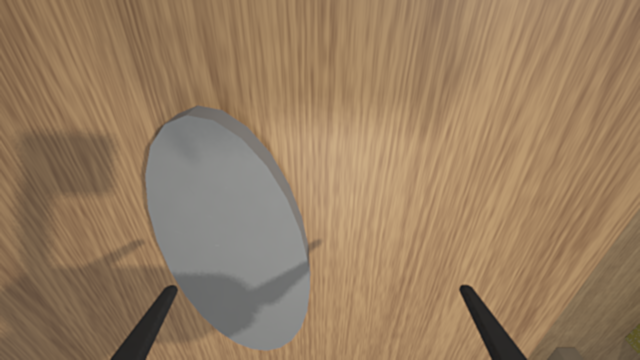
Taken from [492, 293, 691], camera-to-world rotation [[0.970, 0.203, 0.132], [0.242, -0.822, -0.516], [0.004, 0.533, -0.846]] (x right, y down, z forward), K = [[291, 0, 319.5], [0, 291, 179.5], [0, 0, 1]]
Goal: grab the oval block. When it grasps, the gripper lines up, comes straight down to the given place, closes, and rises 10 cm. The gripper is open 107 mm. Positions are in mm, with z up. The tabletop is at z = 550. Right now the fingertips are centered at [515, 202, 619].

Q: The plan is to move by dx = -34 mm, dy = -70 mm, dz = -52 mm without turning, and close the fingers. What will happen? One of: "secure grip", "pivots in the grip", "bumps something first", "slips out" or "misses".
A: misses

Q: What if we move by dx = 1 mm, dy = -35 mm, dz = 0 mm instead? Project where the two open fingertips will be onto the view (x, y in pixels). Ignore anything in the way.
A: [181, 338] and [423, 337]

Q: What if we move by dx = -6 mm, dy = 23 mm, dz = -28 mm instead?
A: [189, 195] and [446, 195]

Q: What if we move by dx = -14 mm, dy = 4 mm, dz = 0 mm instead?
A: [136, 275] and [428, 275]

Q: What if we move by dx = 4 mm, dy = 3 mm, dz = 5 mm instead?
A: [184, 297] and [479, 296]
